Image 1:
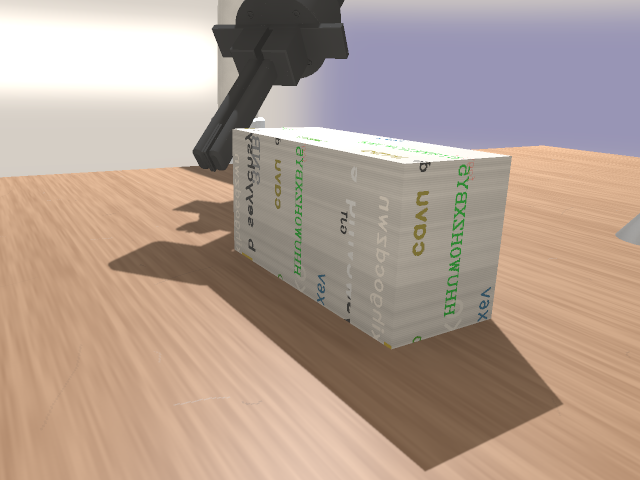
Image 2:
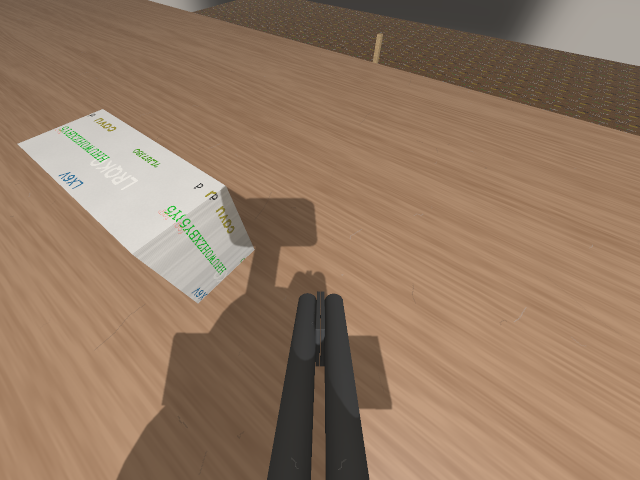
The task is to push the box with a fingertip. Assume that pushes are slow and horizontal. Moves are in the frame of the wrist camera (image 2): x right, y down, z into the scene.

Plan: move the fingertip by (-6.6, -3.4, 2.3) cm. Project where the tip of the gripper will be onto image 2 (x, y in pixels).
(197, 230)

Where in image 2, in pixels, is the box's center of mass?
(148, 202)

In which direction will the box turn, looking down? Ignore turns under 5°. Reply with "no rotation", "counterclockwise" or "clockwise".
no rotation

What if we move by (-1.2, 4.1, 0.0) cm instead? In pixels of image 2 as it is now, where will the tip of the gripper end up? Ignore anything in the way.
(293, 399)

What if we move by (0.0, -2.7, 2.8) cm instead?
(320, 244)
